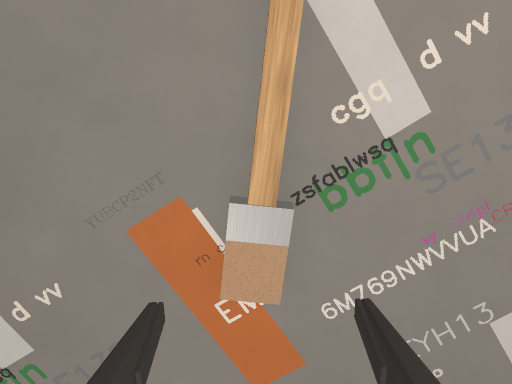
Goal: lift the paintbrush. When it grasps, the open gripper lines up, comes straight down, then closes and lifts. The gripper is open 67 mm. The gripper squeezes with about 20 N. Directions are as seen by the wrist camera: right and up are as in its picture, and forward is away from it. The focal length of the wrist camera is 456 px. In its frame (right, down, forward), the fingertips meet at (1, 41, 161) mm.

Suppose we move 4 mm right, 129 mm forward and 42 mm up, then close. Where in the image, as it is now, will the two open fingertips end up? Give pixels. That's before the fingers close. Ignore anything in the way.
(211, 191) and (316, 189)

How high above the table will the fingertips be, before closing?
6 mm

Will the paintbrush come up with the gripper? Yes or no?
Yes
